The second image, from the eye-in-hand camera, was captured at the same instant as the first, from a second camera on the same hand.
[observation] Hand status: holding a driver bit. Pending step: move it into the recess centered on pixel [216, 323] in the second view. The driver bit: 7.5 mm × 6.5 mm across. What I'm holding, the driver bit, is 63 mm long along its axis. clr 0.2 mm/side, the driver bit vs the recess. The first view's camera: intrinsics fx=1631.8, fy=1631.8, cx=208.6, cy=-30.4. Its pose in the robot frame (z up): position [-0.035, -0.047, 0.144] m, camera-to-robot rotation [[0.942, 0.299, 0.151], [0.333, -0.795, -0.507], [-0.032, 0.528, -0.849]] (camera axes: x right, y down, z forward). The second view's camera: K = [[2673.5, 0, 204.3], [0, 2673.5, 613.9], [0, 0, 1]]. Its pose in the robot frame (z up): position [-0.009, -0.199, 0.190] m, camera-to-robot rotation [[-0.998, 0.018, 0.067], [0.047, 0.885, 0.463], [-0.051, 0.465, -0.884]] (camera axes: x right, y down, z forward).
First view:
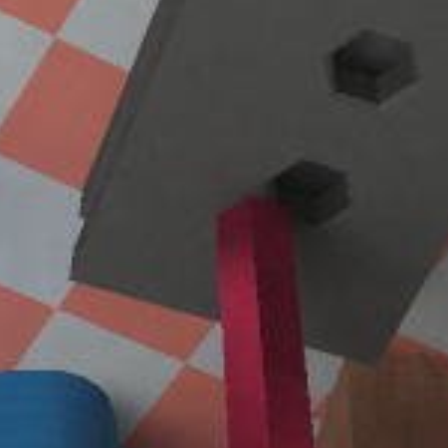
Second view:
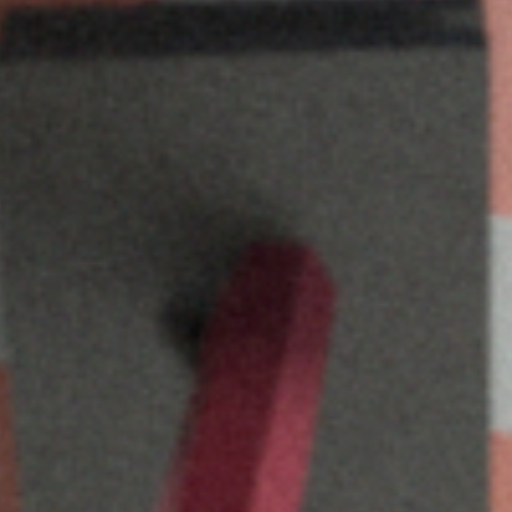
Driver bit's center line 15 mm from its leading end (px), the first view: (263, 345)
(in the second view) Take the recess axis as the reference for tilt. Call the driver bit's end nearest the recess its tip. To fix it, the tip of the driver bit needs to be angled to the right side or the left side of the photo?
It needs to be angled to the left side.
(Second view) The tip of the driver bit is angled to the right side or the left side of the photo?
It is angled to the right side.
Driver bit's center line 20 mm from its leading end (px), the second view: (249, 418)
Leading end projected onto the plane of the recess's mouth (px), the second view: (281, 275)
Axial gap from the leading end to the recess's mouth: 2.0 mm
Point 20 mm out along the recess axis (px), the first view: (315, 358)
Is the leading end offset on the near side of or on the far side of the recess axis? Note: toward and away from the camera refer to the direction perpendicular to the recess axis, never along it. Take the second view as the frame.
Near side
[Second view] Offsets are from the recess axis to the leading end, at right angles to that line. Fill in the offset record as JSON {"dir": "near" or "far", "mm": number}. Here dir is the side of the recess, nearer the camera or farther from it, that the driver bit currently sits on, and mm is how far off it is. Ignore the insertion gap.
{"dir": "near", "mm": 3.7}
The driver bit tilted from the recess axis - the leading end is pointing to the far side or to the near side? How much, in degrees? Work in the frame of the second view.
Near side, 1°
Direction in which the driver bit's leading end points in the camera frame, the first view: [-0.03, -0.53, 0.85]
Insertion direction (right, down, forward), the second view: [0.05, -0.46, 0.88]
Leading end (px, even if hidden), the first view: (253, 224)
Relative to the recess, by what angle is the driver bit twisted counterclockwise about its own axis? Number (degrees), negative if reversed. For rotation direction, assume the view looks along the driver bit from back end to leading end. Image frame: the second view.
-3
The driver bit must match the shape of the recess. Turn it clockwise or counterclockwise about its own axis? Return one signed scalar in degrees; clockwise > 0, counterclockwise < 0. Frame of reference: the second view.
-3
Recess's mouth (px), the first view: (310, 197)
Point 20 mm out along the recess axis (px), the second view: (200, 451)
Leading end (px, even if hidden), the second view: (280, 286)
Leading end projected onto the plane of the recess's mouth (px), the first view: (253, 209)
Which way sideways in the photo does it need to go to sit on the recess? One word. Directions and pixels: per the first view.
right
